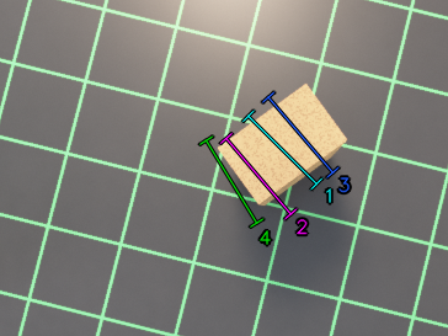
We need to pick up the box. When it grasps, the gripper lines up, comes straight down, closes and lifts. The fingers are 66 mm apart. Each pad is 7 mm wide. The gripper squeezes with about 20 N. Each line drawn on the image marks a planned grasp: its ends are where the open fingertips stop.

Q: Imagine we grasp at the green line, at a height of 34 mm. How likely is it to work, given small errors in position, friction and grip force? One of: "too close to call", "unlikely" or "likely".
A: unlikely
